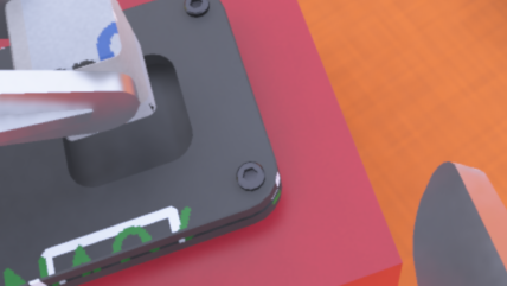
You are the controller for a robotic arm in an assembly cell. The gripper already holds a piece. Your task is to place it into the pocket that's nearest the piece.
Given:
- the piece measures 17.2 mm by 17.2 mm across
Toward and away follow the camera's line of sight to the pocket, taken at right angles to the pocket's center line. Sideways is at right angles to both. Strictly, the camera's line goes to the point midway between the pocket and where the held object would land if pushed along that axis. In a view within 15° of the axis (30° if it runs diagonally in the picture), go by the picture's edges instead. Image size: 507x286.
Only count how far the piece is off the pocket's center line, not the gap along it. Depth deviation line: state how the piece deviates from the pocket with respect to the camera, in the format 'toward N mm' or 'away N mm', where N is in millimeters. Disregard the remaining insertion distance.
away 2 mm
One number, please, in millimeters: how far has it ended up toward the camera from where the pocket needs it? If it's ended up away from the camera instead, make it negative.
-2 mm
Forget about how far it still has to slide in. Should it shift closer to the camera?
Yes
